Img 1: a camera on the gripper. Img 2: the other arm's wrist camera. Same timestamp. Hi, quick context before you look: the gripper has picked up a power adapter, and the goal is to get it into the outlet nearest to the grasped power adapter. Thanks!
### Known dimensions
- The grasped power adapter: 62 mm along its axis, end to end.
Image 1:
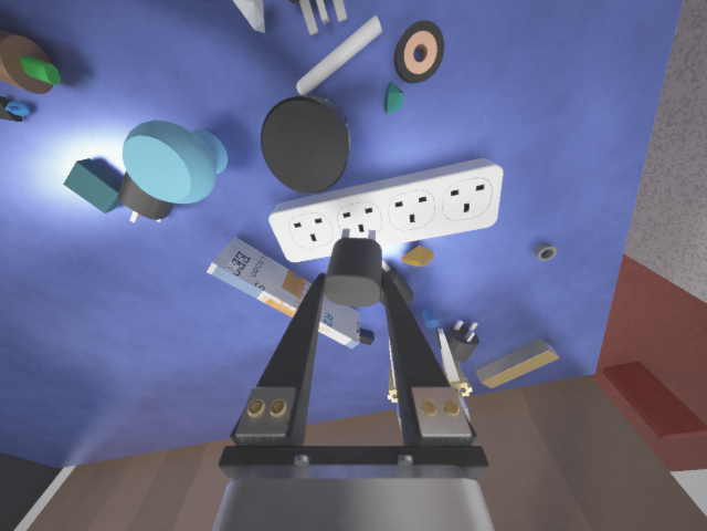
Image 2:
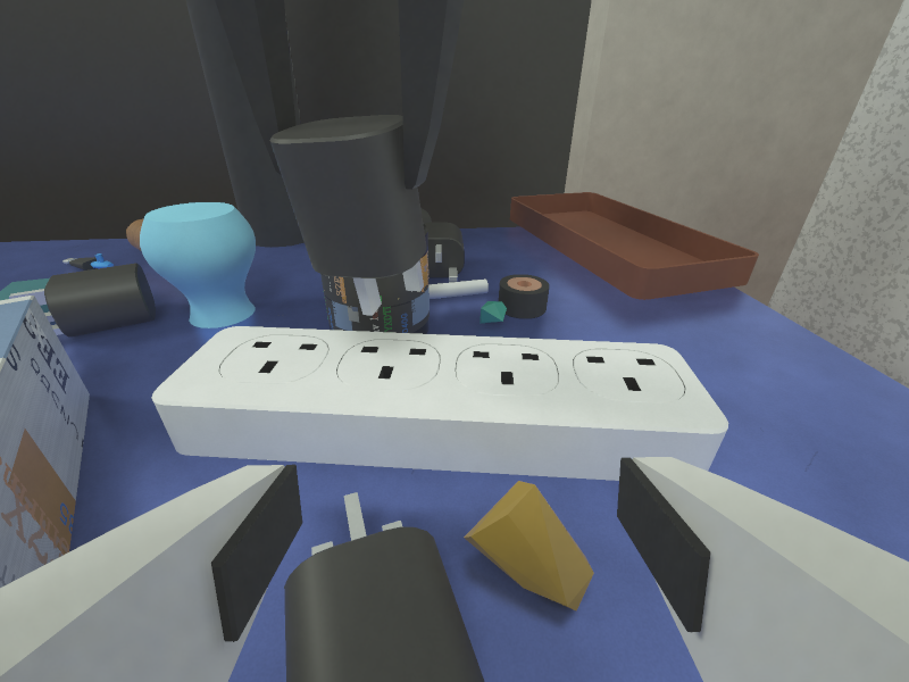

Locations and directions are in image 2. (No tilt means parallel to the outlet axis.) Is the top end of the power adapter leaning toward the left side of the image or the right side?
Left side
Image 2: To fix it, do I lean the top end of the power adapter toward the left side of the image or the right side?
Right side
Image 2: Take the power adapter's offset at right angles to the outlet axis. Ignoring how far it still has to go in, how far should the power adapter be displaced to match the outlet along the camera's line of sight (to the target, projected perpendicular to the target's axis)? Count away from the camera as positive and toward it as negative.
+2.3 mm
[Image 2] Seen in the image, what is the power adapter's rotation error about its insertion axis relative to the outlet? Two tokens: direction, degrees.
clockwise 13
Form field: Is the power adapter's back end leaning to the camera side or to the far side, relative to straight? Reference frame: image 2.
The back end leans 4° to the camera side.
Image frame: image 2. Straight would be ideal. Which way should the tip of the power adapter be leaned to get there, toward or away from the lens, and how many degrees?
Toward the lens, 4°
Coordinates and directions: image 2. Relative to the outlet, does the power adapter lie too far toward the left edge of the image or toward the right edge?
It lies too far toward the left edge.
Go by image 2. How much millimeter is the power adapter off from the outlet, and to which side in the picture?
1.4 mm to the left
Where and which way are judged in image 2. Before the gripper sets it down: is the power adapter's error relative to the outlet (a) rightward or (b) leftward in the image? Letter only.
b
